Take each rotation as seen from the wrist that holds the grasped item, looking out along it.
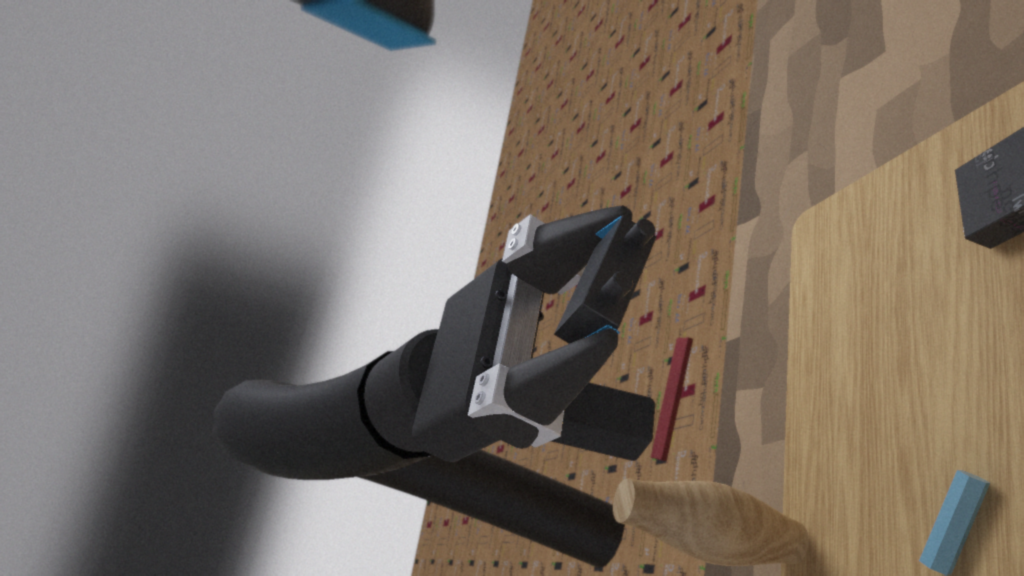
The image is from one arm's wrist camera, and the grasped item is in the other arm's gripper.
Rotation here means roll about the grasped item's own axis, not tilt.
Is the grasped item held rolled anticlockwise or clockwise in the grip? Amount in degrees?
13.5° anticlockwise
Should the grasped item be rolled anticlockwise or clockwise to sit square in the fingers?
Clockwise
